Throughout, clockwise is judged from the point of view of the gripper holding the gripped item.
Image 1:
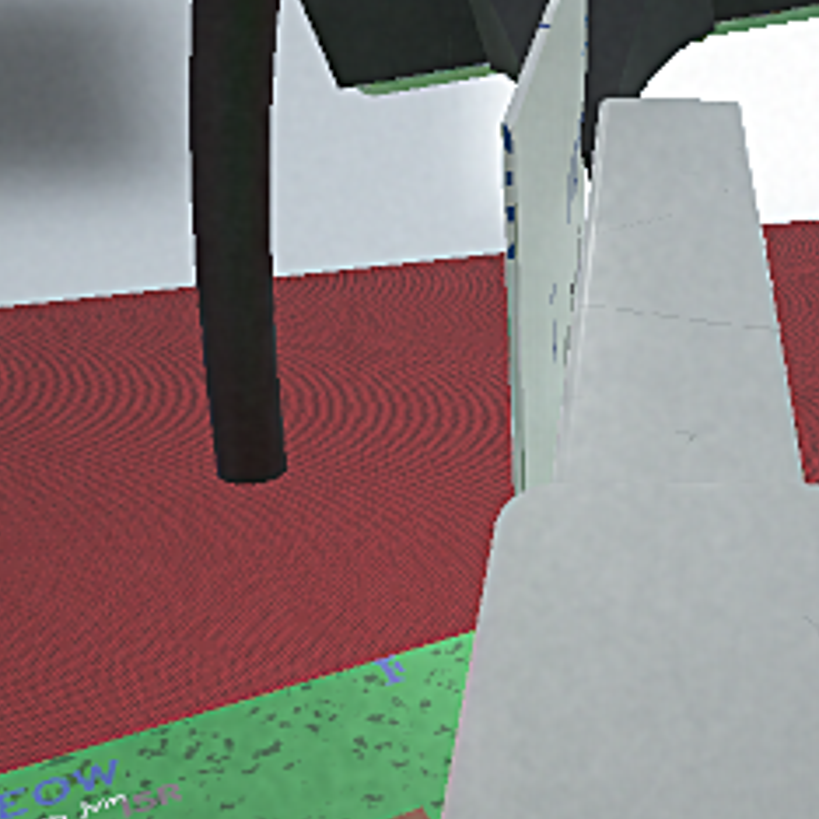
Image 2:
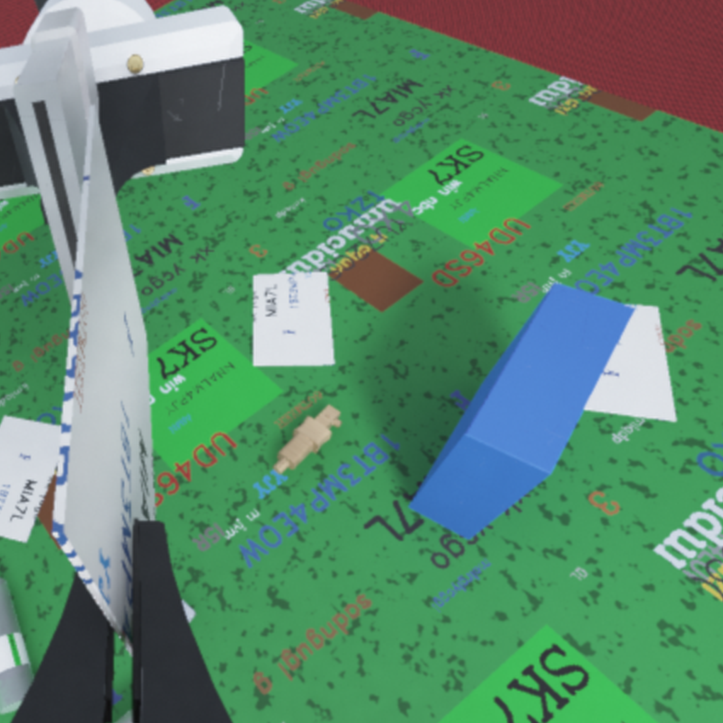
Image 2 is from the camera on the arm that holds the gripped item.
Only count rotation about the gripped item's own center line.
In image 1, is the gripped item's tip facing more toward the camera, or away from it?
Toward

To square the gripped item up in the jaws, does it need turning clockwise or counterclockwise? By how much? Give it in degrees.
Clockwise, 13 deg

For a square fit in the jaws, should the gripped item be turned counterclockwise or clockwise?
Clockwise

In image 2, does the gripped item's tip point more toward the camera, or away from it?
Away
